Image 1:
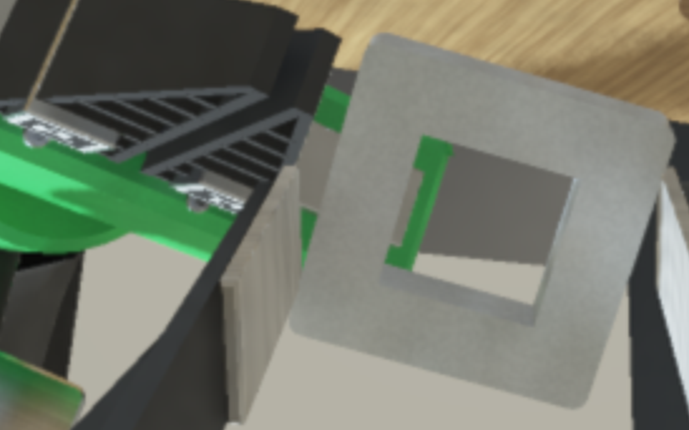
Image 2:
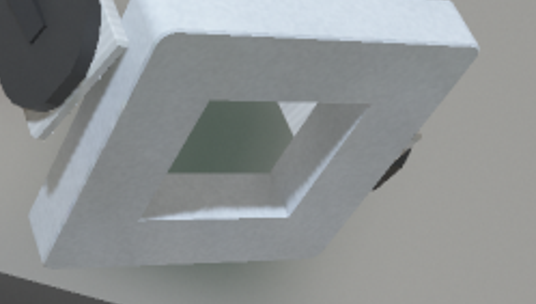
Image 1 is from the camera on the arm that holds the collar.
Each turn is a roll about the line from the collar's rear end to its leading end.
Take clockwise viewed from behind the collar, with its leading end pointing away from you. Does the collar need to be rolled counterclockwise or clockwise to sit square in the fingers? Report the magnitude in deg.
counterclockwise, 16.5 degrees
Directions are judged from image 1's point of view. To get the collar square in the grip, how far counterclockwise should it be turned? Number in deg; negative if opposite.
16.5
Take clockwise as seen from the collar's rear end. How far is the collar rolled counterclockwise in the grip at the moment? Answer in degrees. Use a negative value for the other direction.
-16.5
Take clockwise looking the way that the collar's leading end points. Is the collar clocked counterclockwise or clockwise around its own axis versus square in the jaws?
clockwise
